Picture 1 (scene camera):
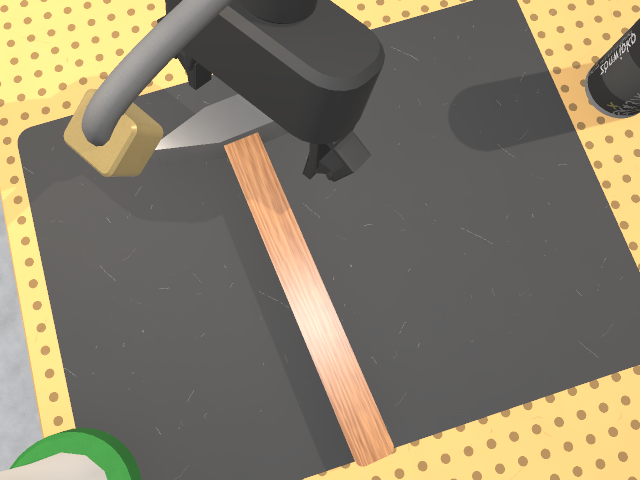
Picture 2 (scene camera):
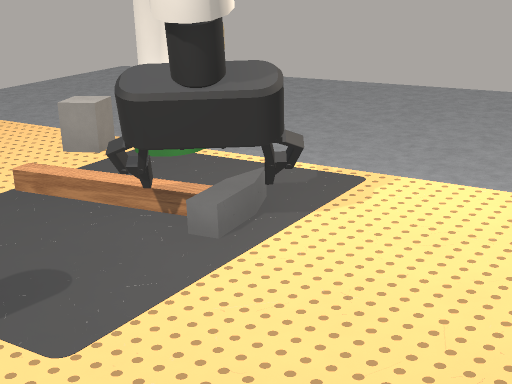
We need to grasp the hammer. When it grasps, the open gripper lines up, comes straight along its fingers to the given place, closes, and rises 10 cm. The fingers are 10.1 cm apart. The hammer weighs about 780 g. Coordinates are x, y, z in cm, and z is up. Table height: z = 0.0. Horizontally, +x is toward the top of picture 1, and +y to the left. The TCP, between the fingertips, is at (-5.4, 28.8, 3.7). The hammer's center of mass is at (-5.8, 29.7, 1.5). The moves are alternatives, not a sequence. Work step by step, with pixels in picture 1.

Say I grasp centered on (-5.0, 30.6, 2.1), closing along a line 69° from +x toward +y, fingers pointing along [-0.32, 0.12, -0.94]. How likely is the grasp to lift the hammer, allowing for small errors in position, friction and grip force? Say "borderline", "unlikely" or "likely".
Open fingertips: (173, 107) and (295, 151)
Their height above the table: 2.1 cm
Way in: clear.
The fingers overlap it by 1.3 cm from their tips.
They meet a corner or a slope.
That's too steep for friction to hold.
Answer: unlikely

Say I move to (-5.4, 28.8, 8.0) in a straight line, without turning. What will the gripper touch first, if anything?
Path of the gripper's tip: (255, 125) to (246, 96)
Height above the table: 3.7 cm to 8.0 cm
Nothing is in the way.
Answer: Nothing
